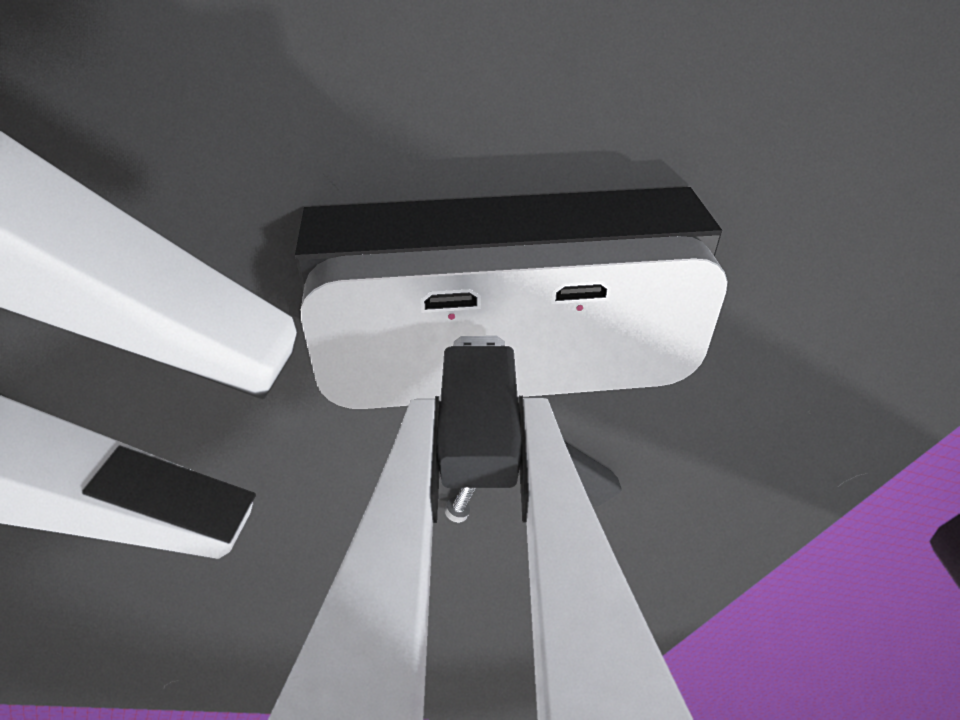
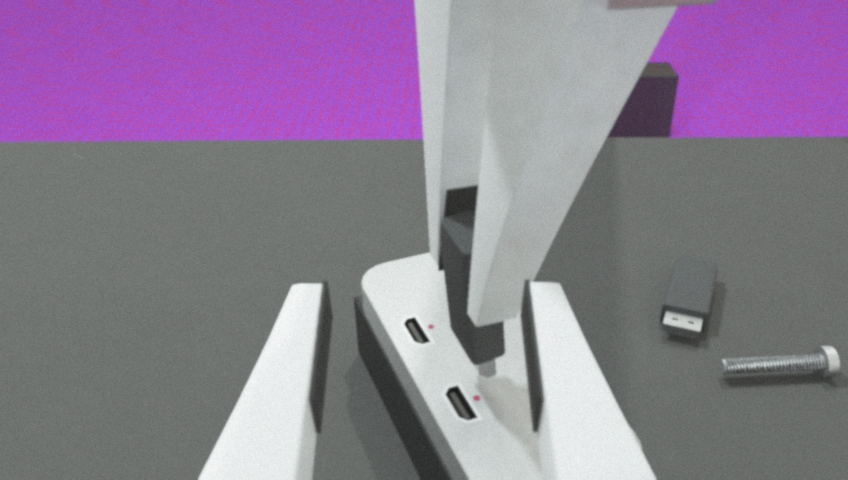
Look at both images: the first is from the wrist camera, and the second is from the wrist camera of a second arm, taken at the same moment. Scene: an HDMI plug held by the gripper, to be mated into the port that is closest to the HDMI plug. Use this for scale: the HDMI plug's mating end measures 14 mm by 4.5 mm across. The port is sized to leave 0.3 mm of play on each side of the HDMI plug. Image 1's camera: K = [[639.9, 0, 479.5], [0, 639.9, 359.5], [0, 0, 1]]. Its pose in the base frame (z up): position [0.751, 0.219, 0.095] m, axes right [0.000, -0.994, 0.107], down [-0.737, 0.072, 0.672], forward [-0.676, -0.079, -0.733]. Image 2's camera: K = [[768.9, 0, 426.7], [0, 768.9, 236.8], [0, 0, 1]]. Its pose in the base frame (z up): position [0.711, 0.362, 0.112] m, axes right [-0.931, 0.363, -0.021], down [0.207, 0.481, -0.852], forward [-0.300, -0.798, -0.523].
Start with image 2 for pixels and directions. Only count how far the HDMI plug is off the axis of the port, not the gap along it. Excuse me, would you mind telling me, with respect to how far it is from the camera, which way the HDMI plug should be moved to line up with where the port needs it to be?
Nearer the camera
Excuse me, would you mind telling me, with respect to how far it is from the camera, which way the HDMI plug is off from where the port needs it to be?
Too far from the camera
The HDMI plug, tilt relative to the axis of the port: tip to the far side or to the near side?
Far side
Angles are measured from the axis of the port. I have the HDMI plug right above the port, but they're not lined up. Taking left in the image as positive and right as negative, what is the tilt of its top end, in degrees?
4°
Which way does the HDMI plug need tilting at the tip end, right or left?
Left
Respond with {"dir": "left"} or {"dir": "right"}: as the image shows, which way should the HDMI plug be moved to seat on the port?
{"dir": "left"}
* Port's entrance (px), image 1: (451, 300)
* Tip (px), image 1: (479, 342)
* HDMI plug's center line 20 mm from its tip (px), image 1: (479, 387)
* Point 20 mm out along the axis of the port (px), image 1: (456, 349)
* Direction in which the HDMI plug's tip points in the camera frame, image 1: [0.00, -0.58, 0.82]
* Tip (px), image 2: (479, 361)
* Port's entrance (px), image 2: (459, 403)
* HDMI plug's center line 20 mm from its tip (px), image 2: (475, 313)
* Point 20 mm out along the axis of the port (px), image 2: (459, 349)
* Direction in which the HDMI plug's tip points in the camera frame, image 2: [0.10, 0.76, 0.64]
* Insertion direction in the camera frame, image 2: [0.02, 0.85, 0.52]
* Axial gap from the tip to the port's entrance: 7 mm
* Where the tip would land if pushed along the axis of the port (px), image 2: (478, 380)
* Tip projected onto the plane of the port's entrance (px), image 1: (476, 325)
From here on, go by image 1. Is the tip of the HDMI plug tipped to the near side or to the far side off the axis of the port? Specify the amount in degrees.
8° to the far side
